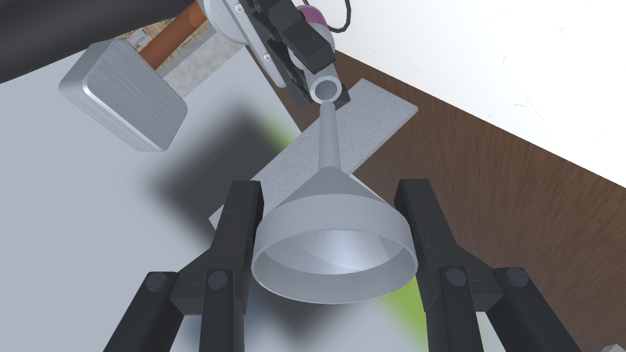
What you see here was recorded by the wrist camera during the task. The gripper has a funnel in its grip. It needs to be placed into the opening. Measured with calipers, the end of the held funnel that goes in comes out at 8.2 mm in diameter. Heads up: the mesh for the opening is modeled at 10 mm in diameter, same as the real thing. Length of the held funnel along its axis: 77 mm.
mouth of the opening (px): (326, 90)
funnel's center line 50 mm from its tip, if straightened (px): (355, 194)
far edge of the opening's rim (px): (329, 99)
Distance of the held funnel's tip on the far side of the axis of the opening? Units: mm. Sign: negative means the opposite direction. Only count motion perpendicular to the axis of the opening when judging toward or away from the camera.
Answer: 5
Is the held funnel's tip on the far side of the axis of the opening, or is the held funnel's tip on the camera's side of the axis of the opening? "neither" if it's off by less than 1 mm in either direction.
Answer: far side
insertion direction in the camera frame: [-0.16, -0.73, 0.67]
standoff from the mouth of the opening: 6 mm
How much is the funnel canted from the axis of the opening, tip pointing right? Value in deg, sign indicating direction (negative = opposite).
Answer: 9
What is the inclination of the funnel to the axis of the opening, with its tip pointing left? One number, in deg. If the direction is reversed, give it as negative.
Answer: -9
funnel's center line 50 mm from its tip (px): (330, 197)
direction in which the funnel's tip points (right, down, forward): [0.01, -0.74, 0.67]
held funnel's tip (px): (327, 107)
